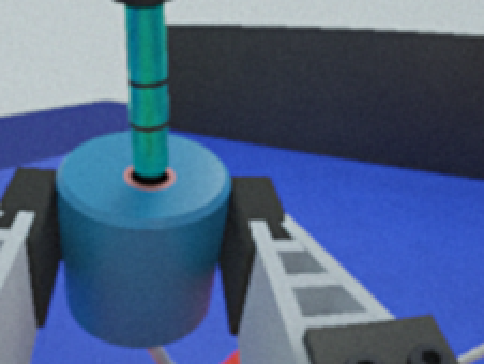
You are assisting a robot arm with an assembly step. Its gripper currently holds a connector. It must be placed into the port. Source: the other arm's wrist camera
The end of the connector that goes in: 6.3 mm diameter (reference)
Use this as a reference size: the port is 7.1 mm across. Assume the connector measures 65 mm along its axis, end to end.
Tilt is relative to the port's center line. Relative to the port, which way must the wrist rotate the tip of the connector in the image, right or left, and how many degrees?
Left, 4 degrees

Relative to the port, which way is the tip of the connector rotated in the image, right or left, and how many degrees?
Right, 4 degrees

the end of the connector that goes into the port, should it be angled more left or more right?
left
